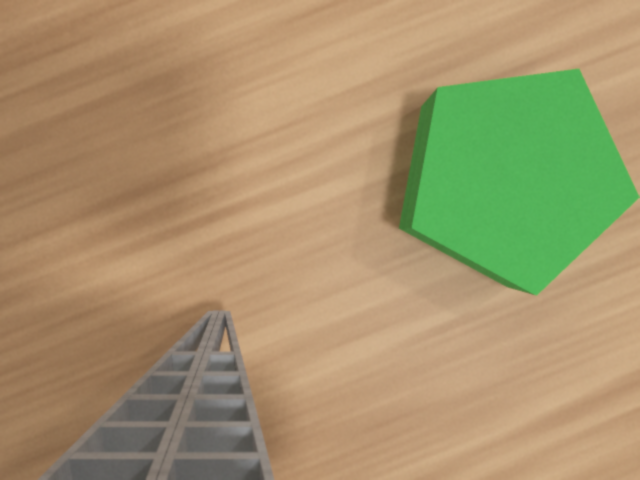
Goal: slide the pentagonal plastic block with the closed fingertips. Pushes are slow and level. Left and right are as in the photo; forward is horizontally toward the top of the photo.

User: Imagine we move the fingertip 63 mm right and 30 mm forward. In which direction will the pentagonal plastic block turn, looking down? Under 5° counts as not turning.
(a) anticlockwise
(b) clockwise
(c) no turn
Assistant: c

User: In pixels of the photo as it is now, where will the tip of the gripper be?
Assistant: (443, 209)

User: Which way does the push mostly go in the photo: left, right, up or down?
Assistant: right
